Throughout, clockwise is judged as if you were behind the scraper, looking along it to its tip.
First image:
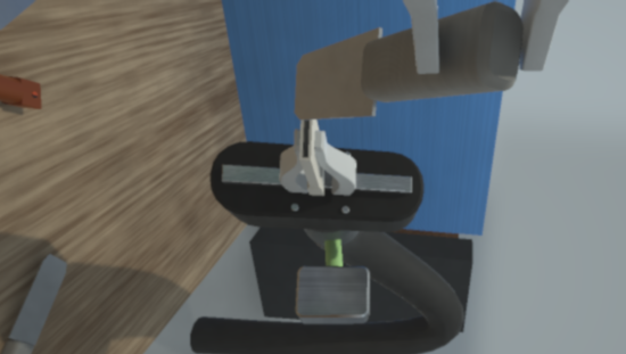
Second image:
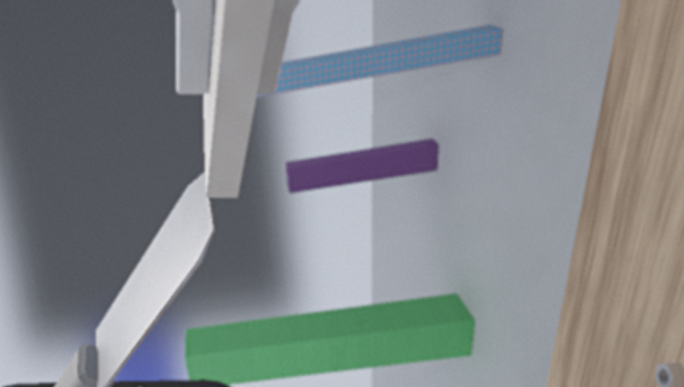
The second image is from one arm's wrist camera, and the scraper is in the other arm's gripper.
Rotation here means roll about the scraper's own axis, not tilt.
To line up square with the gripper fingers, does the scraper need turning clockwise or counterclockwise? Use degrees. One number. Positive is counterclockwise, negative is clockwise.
11
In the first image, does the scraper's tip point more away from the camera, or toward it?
away
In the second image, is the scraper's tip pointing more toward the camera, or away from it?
toward
